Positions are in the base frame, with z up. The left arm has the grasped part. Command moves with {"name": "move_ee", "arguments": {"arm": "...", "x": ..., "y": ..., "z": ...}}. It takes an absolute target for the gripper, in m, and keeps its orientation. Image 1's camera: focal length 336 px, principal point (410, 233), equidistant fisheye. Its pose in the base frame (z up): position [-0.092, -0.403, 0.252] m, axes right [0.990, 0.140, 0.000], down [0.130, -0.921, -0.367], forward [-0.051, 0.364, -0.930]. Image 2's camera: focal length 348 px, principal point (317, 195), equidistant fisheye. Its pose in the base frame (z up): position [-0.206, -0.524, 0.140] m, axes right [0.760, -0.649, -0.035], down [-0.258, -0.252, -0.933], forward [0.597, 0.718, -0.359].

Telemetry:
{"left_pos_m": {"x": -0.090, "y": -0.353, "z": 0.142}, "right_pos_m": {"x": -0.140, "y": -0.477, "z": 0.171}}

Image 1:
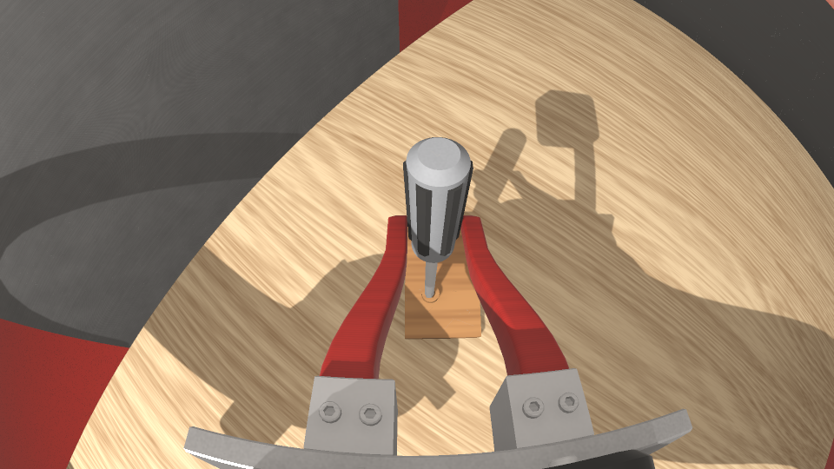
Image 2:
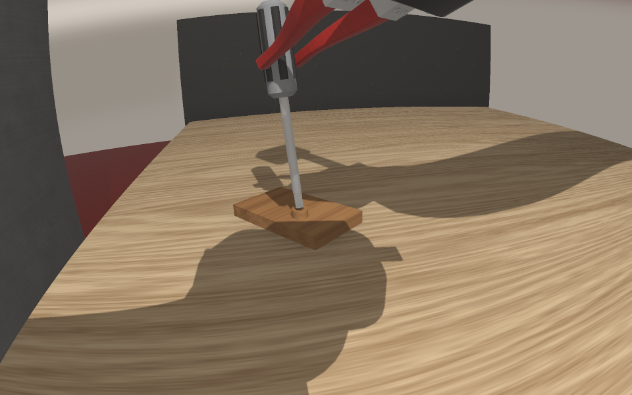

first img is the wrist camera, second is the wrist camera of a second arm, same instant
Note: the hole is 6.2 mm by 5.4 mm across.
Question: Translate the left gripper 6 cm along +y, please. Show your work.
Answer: Now at {"x": -0.090, "y": -0.353, "z": 0.142}
Move by {"x": 0.000, "y": 0.060, "z": 0.000}
x: -0.090 + 0.000 = -0.090
y: -0.353 + 0.060 = -0.293
z: 0.142 + 0.000 = 0.142
=> {"name": "move_ee", "arguments": {"arm": "left", "x": -0.090, "y": -0.293, "z": 0.142}}
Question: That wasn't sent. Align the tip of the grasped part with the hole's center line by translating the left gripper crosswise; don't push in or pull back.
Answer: {"name": "move_ee", "arguments": {"arm": "left", "x": -0.089, "y": -0.352, "z": 0.142}}
